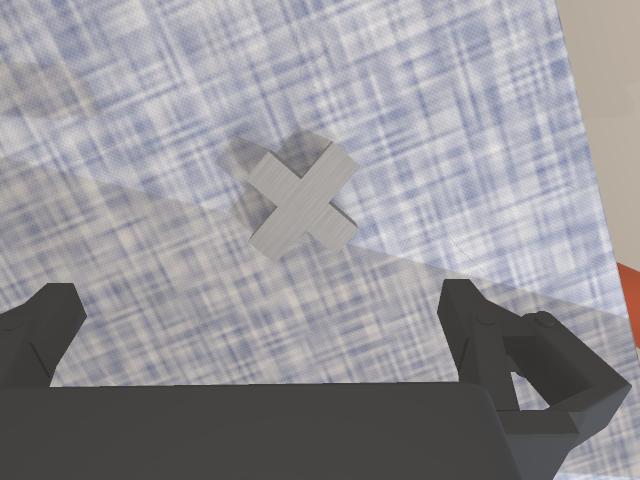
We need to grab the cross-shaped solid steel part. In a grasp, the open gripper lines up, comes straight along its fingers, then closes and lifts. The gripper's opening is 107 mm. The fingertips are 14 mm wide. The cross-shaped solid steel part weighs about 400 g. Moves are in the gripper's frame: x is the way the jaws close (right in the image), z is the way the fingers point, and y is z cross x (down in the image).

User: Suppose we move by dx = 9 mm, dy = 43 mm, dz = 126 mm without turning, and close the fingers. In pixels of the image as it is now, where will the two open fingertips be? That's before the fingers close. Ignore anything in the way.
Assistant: (211, 210) and (391, 209)

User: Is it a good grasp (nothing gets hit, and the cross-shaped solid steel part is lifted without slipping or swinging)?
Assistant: Yes.
